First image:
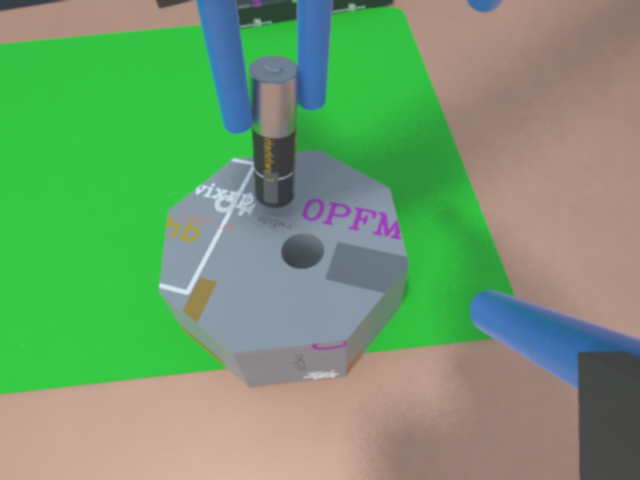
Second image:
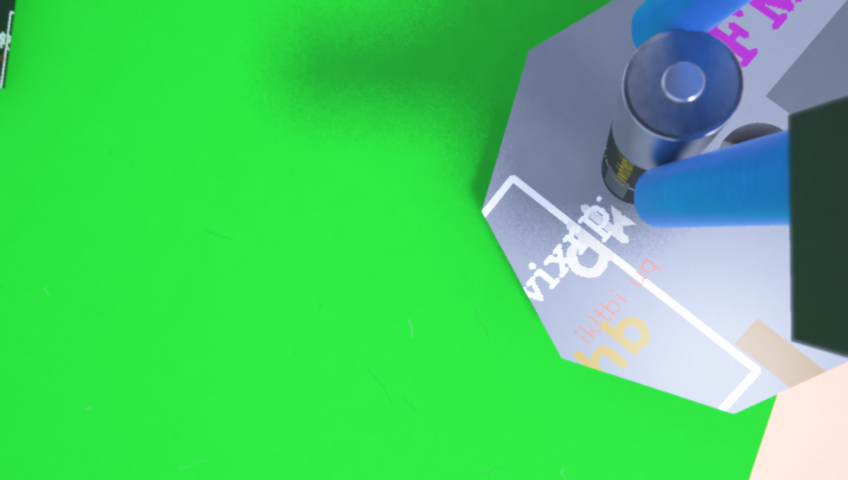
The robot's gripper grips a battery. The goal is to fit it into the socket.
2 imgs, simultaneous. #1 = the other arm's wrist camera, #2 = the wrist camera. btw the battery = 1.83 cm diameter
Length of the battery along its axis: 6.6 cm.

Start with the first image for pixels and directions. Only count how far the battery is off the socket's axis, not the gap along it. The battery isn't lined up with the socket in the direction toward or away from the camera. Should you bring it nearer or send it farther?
Nearer

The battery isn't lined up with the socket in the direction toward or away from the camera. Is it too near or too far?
Too far

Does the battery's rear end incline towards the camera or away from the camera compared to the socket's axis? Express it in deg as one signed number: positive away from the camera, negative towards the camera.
1.6

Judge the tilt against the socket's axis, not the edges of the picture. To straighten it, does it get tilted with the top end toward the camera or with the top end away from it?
Top toward
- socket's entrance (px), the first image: (302, 250)
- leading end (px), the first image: (274, 194)
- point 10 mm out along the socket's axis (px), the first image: (300, 237)
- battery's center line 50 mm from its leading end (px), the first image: (274, 103)
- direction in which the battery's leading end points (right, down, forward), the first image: [-0.07, 0.62, 0.78]
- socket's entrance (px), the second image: (757, 161)
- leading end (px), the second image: (639, 168)
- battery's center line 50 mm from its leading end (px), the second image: (668, 111)
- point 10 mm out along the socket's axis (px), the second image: (768, 157)
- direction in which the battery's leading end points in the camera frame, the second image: [0.21, 0.10, 0.97]
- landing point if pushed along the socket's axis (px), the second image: (635, 171)
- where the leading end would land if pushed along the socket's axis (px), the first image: (277, 206)

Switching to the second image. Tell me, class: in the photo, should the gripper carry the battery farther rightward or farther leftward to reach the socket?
It should carry it farther rightward.

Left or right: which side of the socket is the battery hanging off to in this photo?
left
